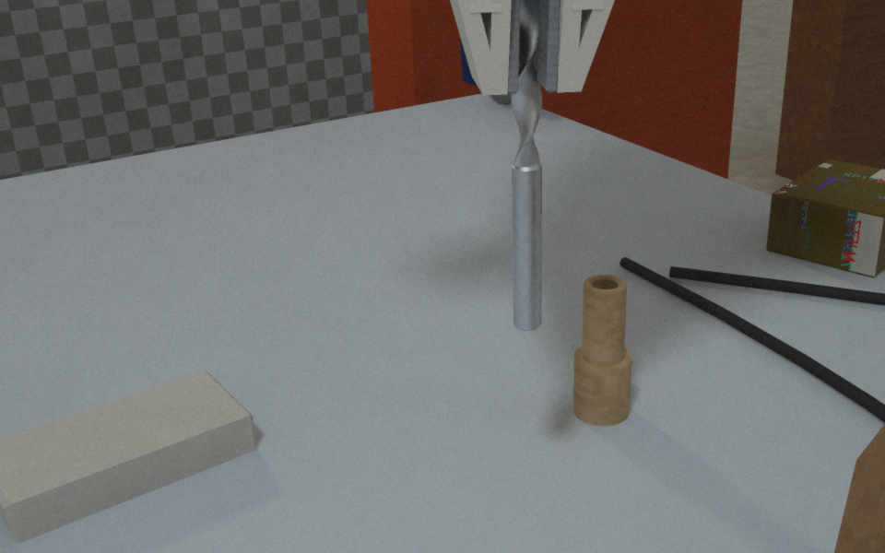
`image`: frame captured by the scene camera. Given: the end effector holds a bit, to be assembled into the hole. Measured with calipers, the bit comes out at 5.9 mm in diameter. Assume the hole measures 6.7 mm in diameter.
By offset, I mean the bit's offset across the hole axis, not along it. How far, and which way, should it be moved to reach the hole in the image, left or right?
17.5 mm right
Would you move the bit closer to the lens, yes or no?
No
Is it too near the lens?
Yes
